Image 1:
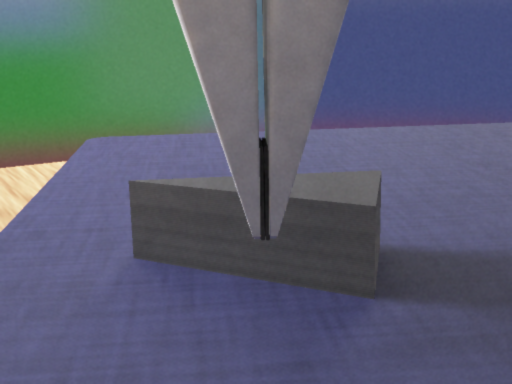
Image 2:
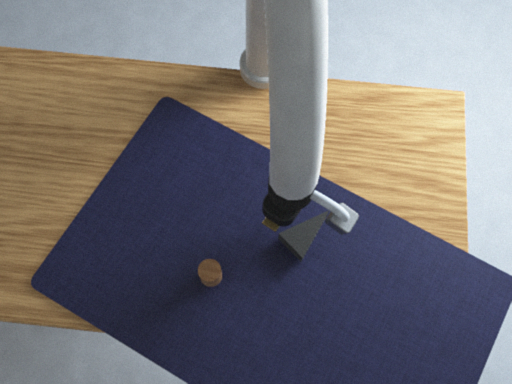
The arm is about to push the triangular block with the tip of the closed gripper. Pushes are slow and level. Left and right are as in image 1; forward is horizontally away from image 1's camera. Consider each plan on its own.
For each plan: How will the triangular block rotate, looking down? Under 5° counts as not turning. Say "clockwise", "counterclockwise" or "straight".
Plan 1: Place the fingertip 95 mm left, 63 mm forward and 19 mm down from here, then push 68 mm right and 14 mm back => straight
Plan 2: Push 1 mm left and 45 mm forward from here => clockwise
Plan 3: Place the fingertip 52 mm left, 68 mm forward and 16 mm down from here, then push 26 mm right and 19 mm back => counterclockwise
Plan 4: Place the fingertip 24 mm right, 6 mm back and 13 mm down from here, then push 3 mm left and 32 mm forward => counterclockwise
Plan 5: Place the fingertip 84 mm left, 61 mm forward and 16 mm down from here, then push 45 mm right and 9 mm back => straight
